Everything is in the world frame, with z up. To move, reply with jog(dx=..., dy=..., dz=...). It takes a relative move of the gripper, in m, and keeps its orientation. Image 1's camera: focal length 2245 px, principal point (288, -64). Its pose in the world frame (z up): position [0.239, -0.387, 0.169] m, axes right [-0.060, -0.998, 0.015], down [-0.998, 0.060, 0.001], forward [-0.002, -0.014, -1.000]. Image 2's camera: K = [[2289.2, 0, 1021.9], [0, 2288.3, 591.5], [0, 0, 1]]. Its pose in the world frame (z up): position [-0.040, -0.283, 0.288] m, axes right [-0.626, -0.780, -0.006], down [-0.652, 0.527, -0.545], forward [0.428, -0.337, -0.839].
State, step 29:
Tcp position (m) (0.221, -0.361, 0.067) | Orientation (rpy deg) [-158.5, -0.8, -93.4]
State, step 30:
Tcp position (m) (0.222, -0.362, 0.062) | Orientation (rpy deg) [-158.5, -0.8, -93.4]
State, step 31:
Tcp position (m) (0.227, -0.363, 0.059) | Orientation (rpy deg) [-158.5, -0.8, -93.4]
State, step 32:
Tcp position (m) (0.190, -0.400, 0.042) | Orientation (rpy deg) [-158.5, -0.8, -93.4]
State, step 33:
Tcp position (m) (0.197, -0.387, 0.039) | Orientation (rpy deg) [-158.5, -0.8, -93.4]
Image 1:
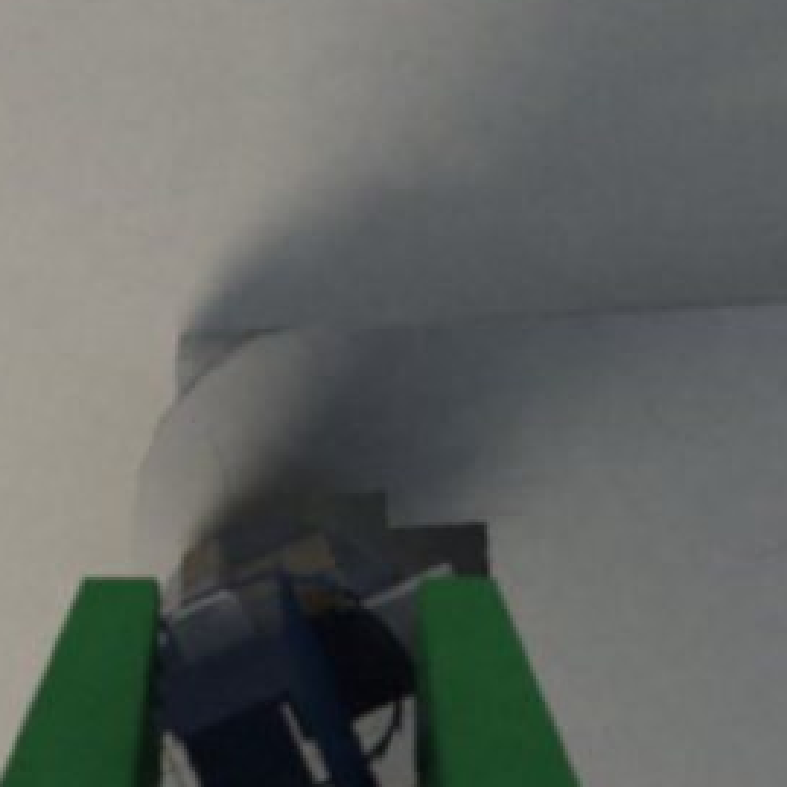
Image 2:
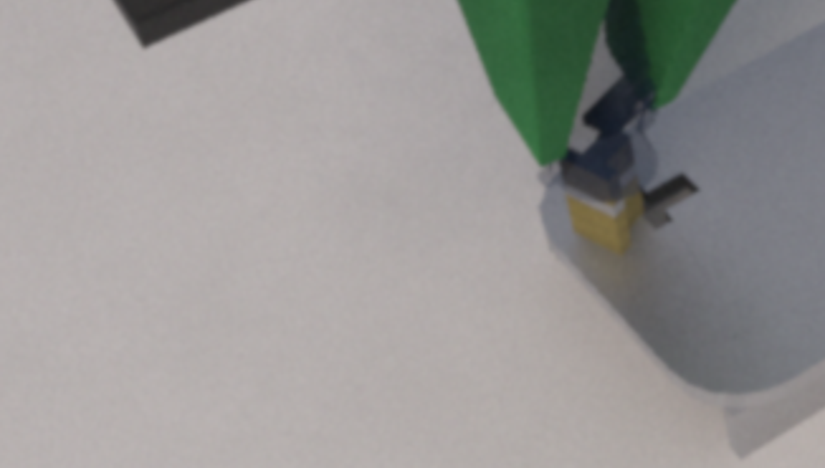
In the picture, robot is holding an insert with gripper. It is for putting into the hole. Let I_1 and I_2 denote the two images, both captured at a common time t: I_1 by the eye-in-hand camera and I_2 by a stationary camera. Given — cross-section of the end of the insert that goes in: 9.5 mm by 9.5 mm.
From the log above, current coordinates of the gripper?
(0.197, -0.387, 0.039)

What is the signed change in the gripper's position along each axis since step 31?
(-0.030, -0.024, -0.020)

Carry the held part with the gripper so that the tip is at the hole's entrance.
jog(dx=0.001, dy=-0.010, dz=0.000)

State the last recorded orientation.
[-158.5, -0.8, -93.4]
